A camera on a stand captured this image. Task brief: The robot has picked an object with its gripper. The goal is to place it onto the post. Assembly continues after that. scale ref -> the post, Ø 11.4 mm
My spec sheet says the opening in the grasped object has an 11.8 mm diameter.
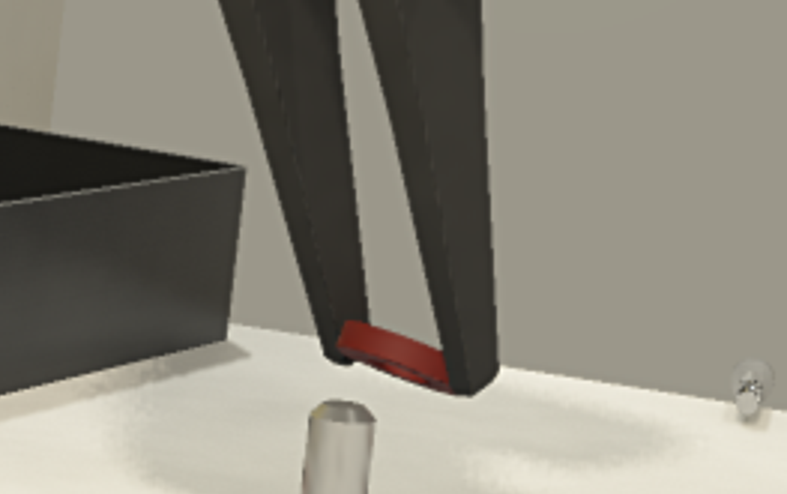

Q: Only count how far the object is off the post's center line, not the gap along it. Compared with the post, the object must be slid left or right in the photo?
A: Left

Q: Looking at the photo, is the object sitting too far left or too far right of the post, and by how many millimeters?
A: Too far right, 8.8 mm

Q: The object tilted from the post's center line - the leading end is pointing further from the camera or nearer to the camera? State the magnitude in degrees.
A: 15.8° nearer

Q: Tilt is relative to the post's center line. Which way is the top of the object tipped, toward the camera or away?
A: away

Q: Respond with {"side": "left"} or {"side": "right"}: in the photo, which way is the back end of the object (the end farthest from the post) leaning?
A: {"side": "right"}

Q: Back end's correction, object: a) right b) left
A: b

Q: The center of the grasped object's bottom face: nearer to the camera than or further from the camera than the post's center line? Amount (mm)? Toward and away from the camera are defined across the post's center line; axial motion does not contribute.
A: Hard to tell from this view: somewhere between 4.0 mm further and 15.0 mm further. A closer look or another angle would help.

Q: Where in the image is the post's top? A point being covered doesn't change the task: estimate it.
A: (344, 404)

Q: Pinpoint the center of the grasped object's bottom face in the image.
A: (399, 372)

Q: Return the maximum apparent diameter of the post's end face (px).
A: 43

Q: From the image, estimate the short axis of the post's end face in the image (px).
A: 8

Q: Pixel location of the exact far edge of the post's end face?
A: (345, 400)

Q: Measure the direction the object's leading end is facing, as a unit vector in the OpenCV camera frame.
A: [-0.34, 0.90, -0.26]

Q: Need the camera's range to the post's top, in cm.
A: 64.8 cm

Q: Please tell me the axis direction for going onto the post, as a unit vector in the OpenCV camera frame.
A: [-0.12, 0.99, 0.01]

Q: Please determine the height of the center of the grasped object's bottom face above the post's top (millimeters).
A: 4.3

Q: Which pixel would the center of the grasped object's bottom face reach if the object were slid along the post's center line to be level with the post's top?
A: (397, 397)
